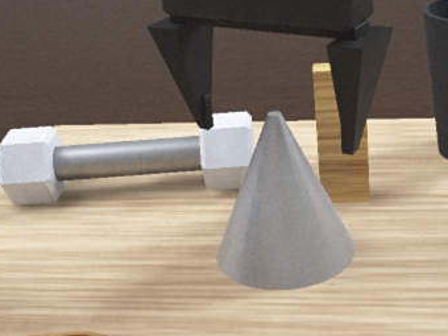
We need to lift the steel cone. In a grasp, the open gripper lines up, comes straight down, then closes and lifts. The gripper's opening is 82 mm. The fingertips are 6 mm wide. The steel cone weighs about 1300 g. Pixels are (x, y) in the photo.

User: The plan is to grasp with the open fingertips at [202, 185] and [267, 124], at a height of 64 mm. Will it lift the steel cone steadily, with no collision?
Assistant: No.
